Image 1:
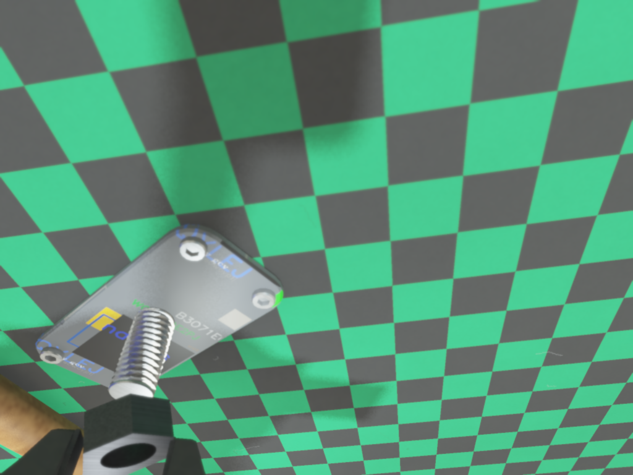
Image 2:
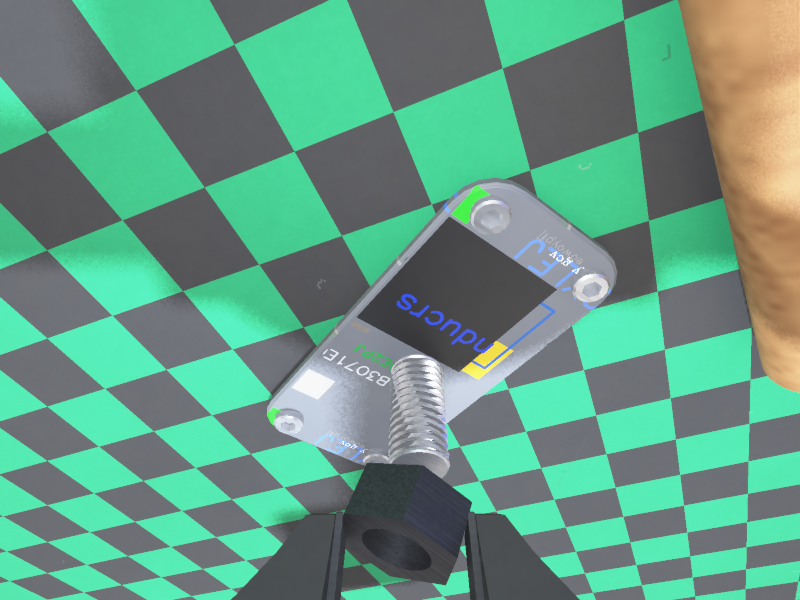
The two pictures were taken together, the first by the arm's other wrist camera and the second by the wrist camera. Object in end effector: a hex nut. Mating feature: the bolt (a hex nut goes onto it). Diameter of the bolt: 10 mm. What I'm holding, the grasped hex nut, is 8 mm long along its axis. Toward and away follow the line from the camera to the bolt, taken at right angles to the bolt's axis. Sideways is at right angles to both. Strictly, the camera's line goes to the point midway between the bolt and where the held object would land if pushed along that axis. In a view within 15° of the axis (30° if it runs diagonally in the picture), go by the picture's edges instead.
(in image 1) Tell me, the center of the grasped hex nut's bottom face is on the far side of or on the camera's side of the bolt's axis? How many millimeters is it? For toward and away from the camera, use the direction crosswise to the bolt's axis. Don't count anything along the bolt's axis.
0.1 mm to the far side

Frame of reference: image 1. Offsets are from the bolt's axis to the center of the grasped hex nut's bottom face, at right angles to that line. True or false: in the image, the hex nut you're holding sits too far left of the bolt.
False

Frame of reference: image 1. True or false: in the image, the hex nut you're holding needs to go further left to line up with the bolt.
True

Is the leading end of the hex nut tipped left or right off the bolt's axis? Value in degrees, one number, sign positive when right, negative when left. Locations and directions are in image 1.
-18

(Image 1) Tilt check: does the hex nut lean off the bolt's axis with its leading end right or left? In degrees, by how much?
18° left

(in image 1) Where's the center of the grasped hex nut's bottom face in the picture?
x=127, y=415

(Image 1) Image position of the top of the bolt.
x=130, y=393

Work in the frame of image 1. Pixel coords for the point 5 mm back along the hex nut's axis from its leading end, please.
x=128, y=438

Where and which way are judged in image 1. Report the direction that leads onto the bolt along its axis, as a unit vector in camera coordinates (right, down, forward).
[-0.02, -0.66, 0.75]

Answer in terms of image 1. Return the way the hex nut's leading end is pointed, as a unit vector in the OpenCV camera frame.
[-0.34, -0.67, 0.66]

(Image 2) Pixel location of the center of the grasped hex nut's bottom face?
x=415, y=496

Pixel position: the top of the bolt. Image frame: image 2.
x=418, y=469

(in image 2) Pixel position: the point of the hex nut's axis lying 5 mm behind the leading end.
x=404, y=527

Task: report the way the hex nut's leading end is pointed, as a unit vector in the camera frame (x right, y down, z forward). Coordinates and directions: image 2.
[0.32, -0.61, 0.72]

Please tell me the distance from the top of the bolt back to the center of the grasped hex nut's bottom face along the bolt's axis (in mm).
4.8

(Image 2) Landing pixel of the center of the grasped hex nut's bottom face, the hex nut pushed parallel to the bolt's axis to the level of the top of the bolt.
x=414, y=468

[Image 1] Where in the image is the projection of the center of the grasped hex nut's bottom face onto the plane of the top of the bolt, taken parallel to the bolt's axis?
x=134, y=394
